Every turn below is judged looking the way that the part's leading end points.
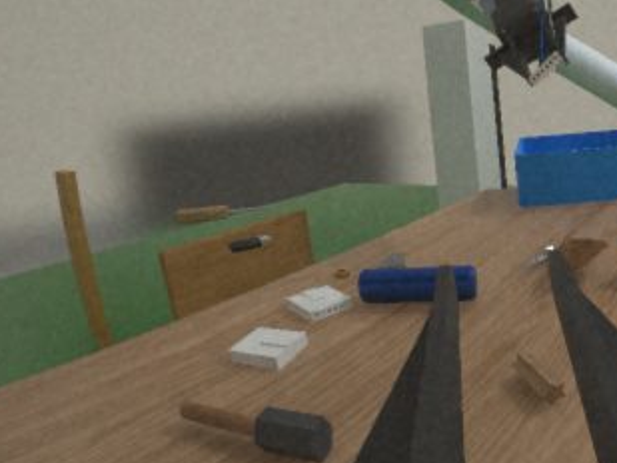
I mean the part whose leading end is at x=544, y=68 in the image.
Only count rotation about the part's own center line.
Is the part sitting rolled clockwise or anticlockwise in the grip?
clockwise

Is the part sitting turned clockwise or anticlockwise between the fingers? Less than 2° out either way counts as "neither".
clockwise
